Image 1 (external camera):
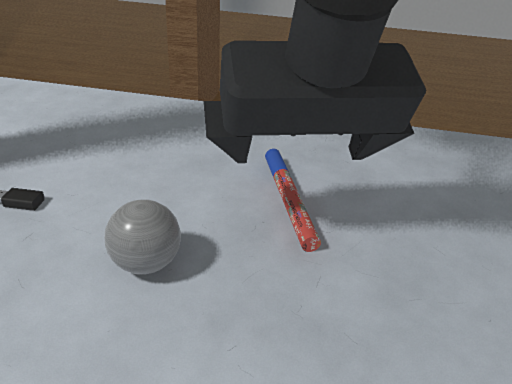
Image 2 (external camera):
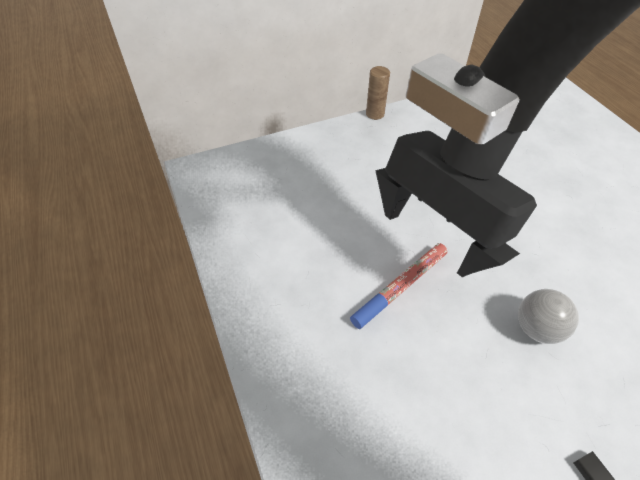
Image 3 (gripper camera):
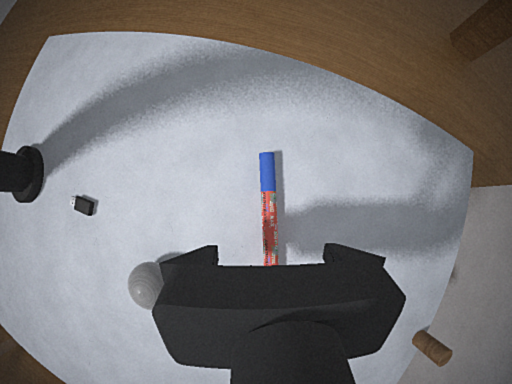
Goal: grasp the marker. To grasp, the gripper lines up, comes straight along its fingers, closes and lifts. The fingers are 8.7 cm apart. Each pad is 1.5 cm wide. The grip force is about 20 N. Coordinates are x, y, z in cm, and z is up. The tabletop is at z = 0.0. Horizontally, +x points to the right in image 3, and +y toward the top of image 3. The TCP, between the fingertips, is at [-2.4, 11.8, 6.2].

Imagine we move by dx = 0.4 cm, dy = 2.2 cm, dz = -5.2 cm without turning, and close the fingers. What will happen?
It's held firmly, and lifts cleanly.

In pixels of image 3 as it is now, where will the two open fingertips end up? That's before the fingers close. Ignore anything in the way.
[228, 220] and [312, 219]

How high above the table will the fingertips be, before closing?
1.1 cm
